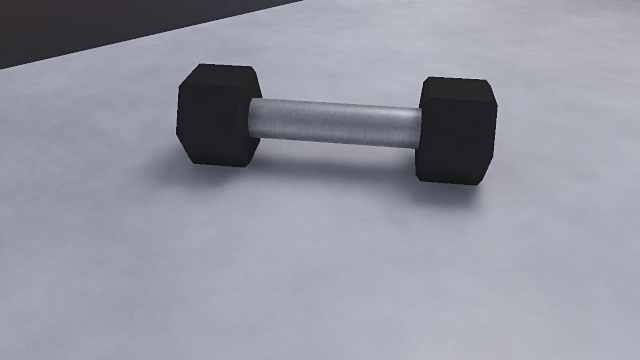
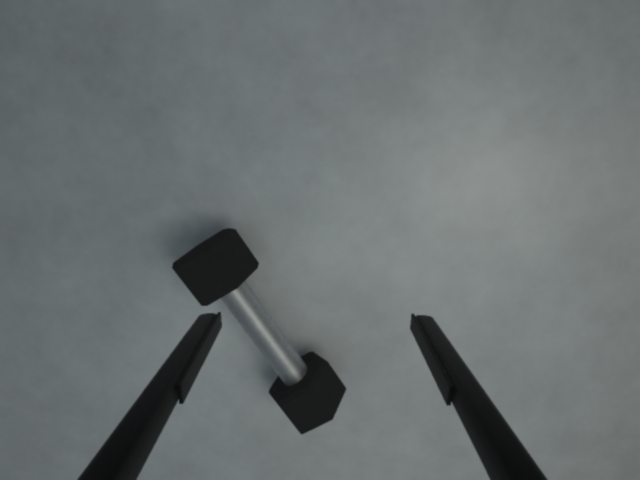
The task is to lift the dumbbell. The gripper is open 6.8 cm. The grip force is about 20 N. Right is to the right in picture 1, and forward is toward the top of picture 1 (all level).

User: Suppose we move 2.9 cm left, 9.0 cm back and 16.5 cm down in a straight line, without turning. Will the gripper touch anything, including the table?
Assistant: Yes.
